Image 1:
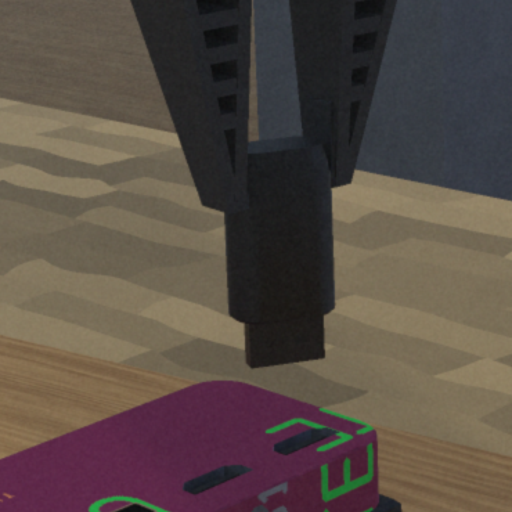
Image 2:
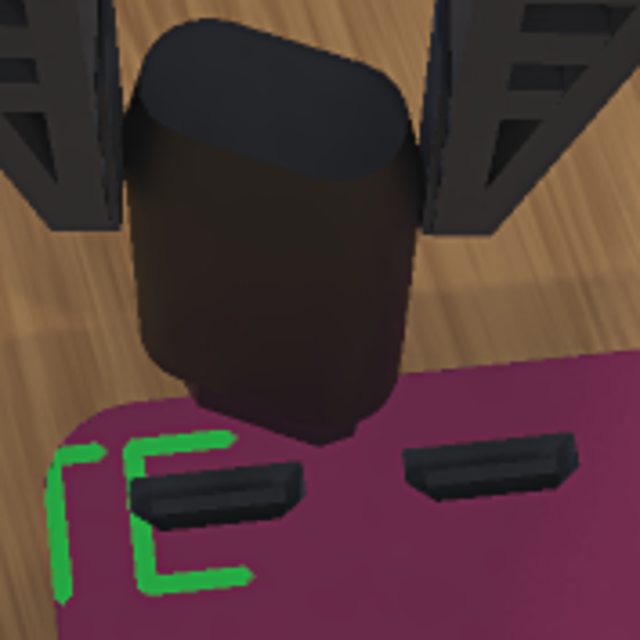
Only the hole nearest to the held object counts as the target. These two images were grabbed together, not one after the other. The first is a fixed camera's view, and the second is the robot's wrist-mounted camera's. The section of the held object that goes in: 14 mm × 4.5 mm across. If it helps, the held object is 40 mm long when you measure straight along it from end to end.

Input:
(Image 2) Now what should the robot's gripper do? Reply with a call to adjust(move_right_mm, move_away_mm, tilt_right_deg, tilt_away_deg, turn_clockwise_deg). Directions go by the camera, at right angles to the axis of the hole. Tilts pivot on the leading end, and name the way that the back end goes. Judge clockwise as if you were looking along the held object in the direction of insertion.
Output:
adjust(-4.1, -0.2, 0, 0, -27)

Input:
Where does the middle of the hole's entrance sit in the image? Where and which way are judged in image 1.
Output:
(303, 440)

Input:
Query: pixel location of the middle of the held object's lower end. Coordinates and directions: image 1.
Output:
(283, 360)

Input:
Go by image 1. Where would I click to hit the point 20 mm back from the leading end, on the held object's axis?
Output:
(279, 253)

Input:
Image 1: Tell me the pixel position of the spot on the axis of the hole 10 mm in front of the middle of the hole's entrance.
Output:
(301, 388)

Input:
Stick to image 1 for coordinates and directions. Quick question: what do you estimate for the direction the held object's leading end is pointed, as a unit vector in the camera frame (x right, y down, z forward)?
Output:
[0.07, 0.97, 0.22]

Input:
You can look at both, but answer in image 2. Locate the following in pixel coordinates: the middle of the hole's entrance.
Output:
(218, 497)

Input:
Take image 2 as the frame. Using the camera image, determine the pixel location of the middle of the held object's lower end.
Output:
(268, 403)

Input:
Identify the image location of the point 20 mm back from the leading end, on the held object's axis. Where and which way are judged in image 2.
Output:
(270, 269)

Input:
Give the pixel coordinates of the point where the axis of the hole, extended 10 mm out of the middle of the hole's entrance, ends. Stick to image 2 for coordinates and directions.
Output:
(216, 444)

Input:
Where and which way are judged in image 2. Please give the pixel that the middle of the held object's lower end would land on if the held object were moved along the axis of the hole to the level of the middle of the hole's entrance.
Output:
(267, 494)

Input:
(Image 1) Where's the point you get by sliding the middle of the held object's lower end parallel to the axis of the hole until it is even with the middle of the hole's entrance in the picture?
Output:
(286, 446)

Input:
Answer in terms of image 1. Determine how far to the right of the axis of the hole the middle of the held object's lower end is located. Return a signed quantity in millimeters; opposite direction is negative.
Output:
-3
